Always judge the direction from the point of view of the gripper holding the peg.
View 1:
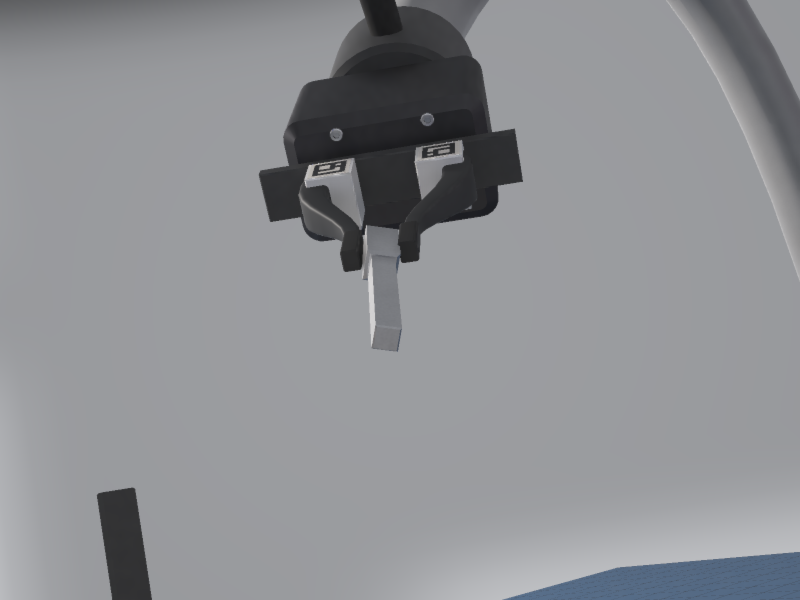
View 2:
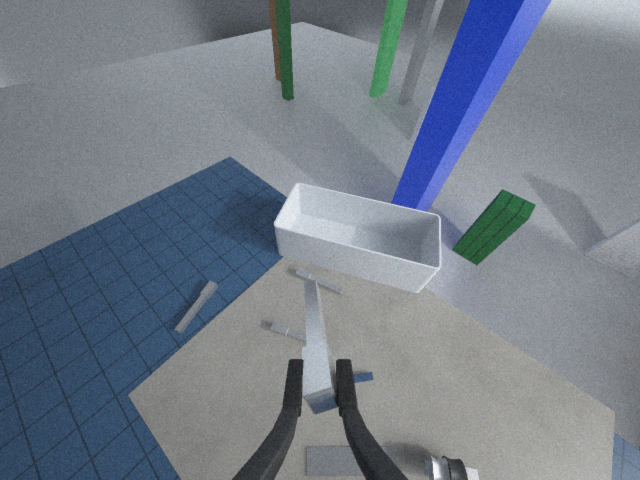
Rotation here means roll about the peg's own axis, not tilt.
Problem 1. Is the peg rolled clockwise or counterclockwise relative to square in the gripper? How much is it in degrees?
counterclockwise, 20°
